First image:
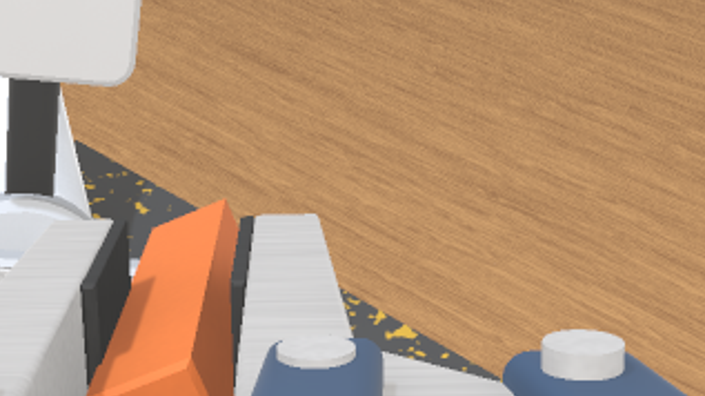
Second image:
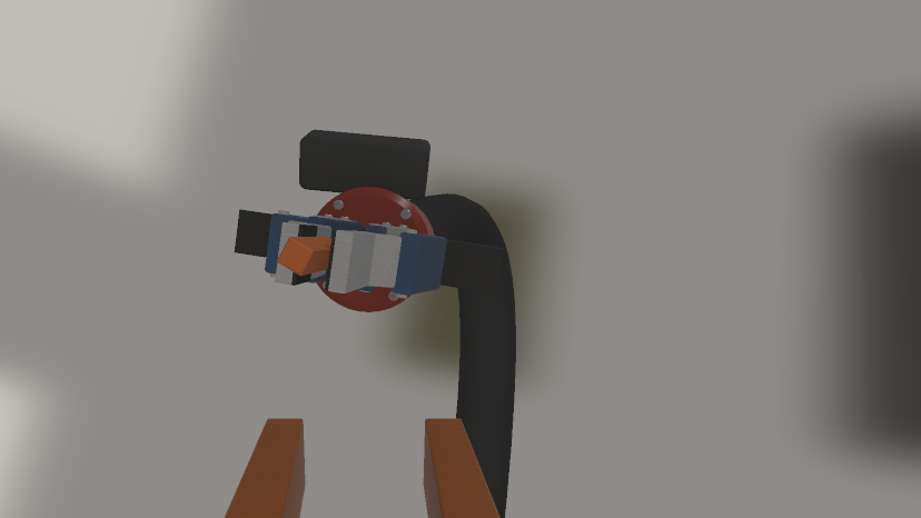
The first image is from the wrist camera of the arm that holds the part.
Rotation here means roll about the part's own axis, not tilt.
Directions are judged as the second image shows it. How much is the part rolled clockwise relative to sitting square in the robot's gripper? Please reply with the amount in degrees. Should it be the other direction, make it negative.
+21
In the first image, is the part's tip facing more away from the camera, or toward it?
Away
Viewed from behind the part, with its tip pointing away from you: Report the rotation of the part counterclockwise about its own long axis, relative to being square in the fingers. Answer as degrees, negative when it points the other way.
+21
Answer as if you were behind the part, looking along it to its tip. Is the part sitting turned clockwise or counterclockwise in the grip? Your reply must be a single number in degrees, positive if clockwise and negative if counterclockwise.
-21
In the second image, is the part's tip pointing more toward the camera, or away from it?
Toward
